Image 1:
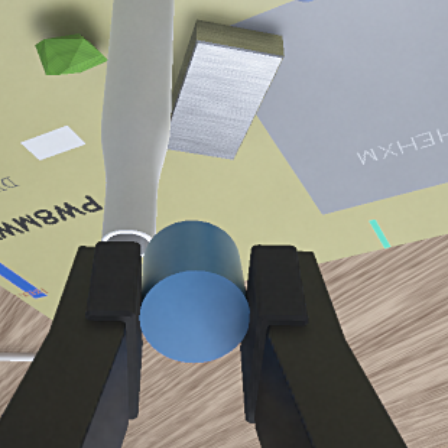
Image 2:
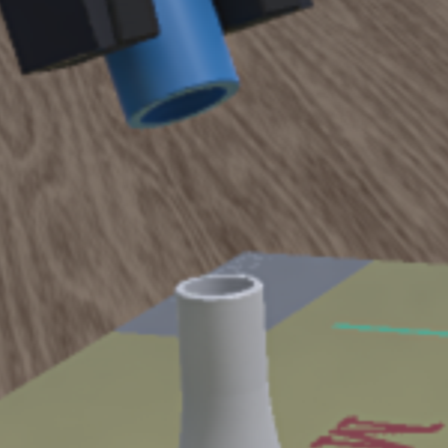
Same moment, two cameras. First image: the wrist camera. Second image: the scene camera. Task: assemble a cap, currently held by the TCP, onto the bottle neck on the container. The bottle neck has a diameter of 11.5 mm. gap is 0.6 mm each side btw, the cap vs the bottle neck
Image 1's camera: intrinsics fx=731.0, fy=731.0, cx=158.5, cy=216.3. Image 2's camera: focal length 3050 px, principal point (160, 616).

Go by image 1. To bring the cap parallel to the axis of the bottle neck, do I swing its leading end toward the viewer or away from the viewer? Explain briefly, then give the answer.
If it were straight, the cap would be seen about 60° from end-on
It's seen about 30° from end-on
Its rear end leans 60 - 30 = 30° toward the viewer, so its leading end points away from the viewer
Answer: toward

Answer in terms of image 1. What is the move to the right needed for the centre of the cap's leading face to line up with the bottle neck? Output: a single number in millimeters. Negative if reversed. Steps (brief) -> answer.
Leading end at (191, 262), bottle neck at (128, 245)
Gap along the axis ≈ 18.2 mm
Pushed straight on, it lands at (192, 177)
Its miss has a component of 61.0 px to the right
Scale that way ≈ 5.04 px/mm
Offset = 61.0 / 5.04 = 12.1 mm
Answer: -12.1

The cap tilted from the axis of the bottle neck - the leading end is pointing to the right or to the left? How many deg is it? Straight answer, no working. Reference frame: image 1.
0 degrees

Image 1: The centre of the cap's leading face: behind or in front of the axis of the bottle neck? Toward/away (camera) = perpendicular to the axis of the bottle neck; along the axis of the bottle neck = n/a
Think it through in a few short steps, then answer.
Image 1: leading end at (191, 262), bottle neck at (128, 245)
Image 2: leading end at (183, 105), bottle neck at (218, 285)
Let g be the gap along the axis, d the offset away from image 1's camera, and s the offset to the right in image 1
s ≈ 12.1 mm
In image 1 it looks 2.4 mm out along the axis: 0.85 g + 0.52 d - 0.02 s = 2.4
In image 2 it looks 24.9 mm out along the axis: 0.96 g - 0.22 d + 0.14 s = 24.9
Solving: g = 18.4 mm, d = -25.0 mm
Answer: in front
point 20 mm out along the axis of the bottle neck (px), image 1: (122, 331)
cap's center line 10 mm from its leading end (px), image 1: (193, 294)
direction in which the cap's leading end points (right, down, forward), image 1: [0.01, -0.44, 0.90]
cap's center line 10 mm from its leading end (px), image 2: (160, 38)
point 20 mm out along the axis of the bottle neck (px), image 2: (209, 135)
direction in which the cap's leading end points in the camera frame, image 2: [0.32, 0.94, -0.09]
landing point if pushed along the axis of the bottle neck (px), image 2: (192, 234)
